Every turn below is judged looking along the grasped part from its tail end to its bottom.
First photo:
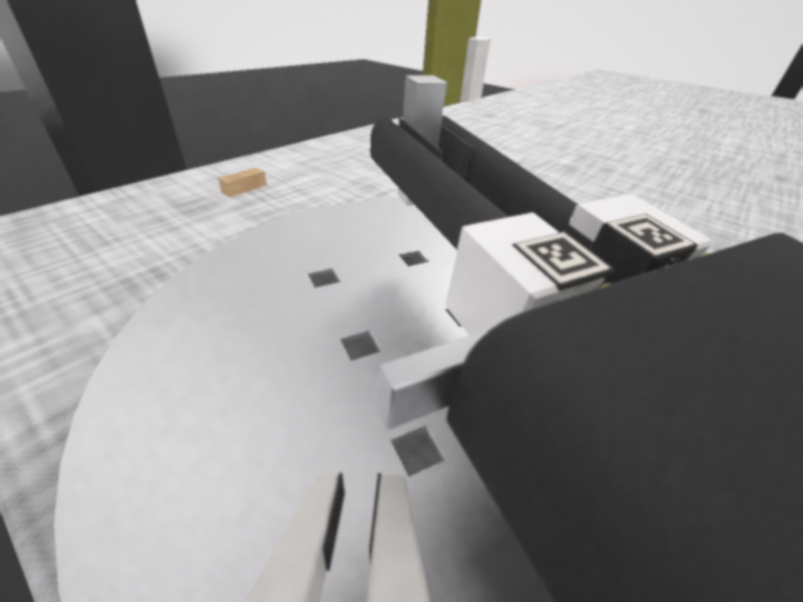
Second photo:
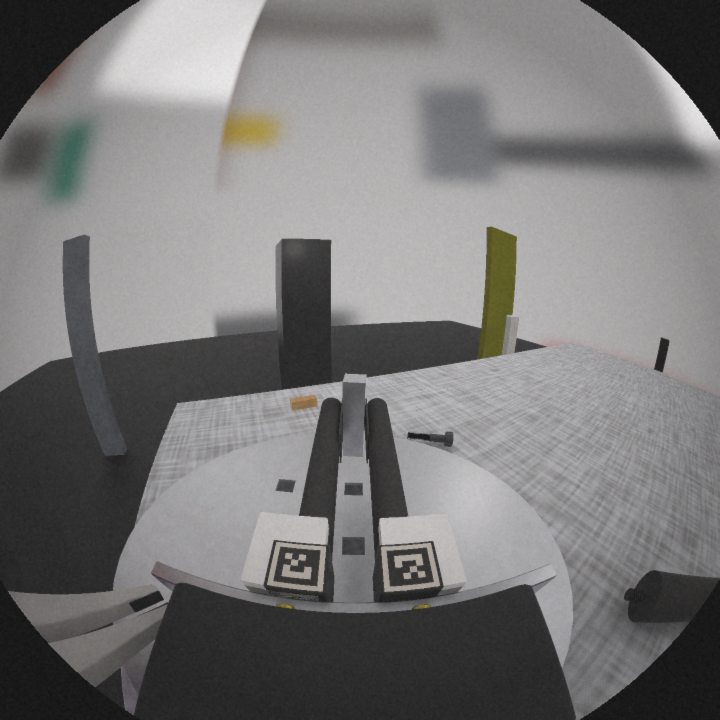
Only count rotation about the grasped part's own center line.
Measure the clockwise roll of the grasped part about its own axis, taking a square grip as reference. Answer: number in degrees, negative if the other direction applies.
5
